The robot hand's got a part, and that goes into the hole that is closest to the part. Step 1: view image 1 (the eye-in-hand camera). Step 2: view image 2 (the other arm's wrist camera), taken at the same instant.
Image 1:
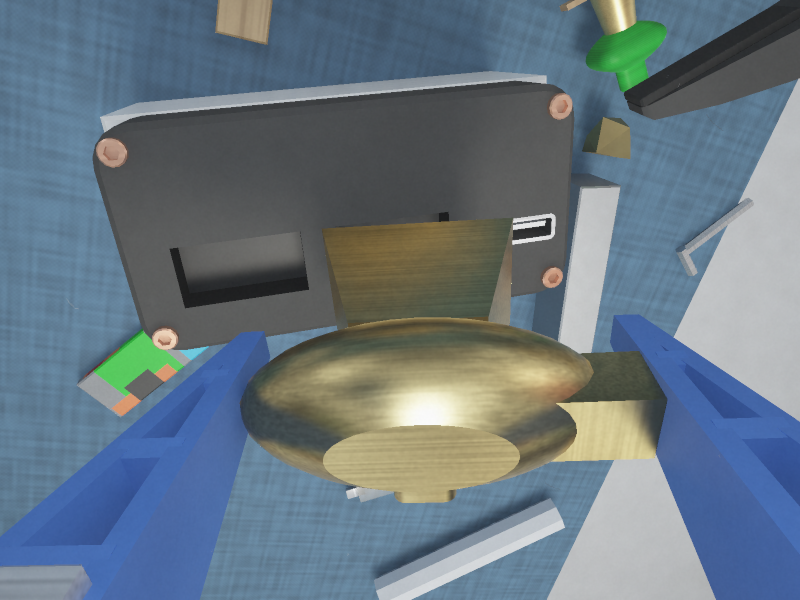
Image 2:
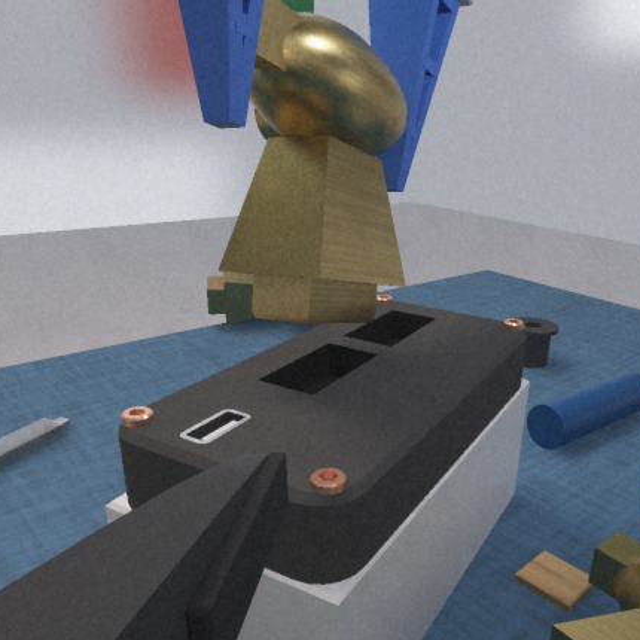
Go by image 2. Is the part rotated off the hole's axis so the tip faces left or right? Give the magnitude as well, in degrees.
4 degrees left
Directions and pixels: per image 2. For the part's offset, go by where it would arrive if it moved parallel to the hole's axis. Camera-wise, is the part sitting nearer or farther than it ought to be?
nearer
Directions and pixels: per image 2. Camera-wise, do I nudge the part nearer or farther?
farther
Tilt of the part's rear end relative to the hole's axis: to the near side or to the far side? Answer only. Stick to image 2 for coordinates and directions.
far side
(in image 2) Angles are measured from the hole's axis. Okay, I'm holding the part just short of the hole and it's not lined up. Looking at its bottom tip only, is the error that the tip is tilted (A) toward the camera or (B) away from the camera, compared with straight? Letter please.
A
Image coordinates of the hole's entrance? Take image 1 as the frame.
(392, 248)
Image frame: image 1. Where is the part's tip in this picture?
(419, 258)
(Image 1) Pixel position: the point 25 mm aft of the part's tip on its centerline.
(419, 313)
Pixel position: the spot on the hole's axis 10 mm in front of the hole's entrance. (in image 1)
(400, 261)
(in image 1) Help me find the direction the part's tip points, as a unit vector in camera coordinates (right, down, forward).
[0.03, -0.51, 0.86]
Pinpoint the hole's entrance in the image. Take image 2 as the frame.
(321, 366)
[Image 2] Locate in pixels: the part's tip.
(317, 320)
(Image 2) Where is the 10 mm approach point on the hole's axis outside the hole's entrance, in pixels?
(321, 329)
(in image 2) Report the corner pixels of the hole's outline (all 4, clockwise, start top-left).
(257, 380), (328, 343), (378, 354), (312, 395)
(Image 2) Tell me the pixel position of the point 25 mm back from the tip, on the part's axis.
(323, 213)
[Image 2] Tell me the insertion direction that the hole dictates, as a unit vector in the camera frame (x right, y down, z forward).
[-0.05, 0.92, 0.39]
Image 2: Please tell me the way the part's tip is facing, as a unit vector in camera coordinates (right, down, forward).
[-0.08, 0.99, 0.13]
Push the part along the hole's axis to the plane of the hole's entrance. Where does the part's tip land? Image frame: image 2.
(317, 372)
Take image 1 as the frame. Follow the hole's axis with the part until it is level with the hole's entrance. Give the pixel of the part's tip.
(406, 241)
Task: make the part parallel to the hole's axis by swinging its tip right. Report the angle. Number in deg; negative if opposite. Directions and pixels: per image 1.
-14
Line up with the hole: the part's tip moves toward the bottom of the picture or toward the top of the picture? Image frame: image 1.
down
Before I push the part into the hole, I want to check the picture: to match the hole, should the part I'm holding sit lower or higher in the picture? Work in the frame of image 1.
lower
